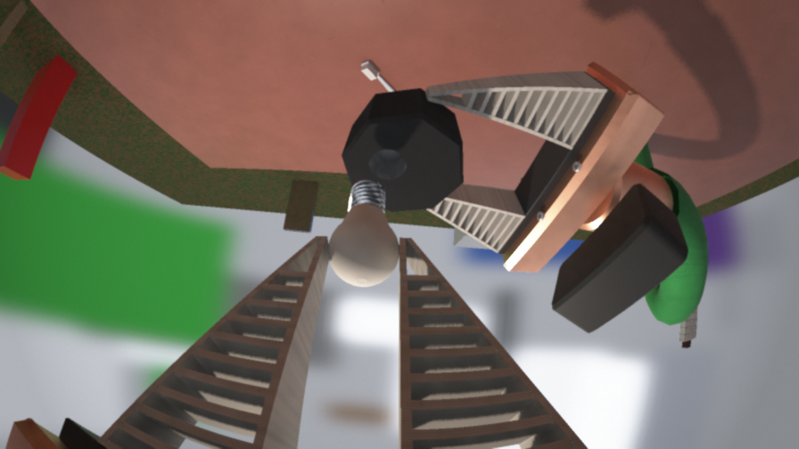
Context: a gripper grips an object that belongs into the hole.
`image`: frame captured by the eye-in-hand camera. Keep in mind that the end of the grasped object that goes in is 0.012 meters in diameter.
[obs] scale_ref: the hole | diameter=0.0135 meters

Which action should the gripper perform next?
Swing the object's tail end 4 degrees left, pivoting on its leading end. Shift the object 5.4 mm right and 3.9 mm to the near side. Then push it straight in.
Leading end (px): [368, 191]
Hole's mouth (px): [387, 165]
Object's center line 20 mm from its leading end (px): [364, 237]
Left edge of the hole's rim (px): [369, 162]
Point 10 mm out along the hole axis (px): [385, 182]
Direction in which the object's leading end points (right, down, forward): [-0.02, -0.75, 0.66]
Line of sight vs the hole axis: 36 degrees
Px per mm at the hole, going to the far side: 2.2
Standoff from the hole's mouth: 11.9 mm
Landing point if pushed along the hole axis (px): [371, 171]
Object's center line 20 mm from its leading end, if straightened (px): [360, 236]
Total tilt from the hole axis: 4 degrees
